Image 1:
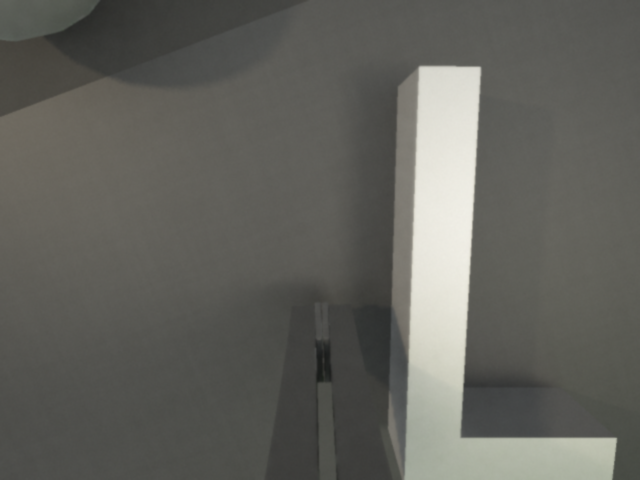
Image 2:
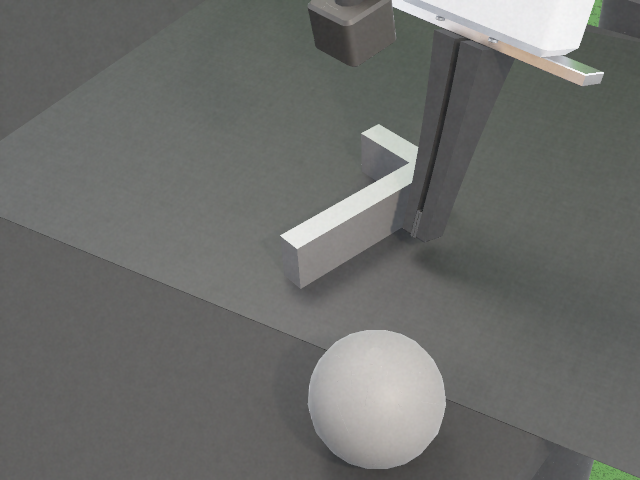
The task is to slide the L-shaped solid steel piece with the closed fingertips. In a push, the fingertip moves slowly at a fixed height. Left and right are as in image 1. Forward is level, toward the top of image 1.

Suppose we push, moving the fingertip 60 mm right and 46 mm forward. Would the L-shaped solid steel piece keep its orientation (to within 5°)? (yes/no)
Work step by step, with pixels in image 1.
The push goes from (322, 323) to (530, 168).
In image 1, it goes mostly right.
The center of mass is at (451, 323).
The push's line passes above the center of mass.
Pushing right, above the center of mass, turns it clockwise.
Answer: no
